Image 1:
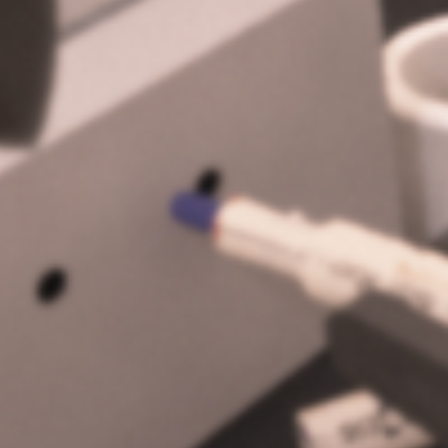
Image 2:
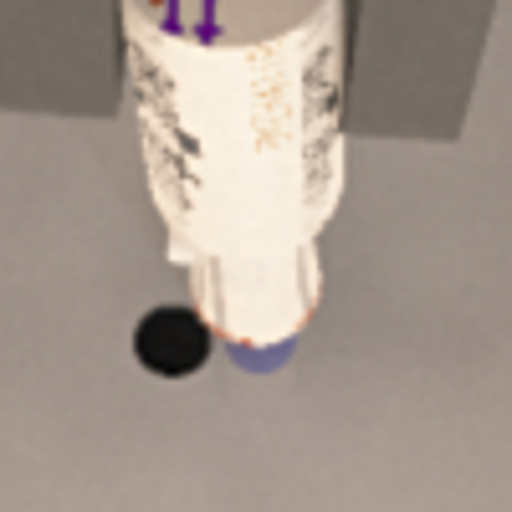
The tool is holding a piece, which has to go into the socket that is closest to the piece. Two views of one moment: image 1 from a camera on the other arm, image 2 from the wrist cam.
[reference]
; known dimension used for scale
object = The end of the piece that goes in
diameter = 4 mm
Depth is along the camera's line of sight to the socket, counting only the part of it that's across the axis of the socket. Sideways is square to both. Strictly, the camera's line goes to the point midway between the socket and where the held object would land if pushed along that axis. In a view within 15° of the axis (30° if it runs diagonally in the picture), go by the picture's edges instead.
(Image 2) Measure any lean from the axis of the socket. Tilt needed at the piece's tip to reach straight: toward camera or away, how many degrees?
Toward, 4.5°
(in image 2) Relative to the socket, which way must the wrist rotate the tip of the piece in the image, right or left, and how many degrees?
Left, 2.7 degrees
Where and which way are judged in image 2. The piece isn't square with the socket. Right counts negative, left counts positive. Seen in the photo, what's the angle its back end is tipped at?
2.7°
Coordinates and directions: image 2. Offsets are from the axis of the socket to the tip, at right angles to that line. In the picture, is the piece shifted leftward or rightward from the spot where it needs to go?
It's shifted rightward.
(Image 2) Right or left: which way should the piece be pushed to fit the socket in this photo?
It should be pushed to the left.
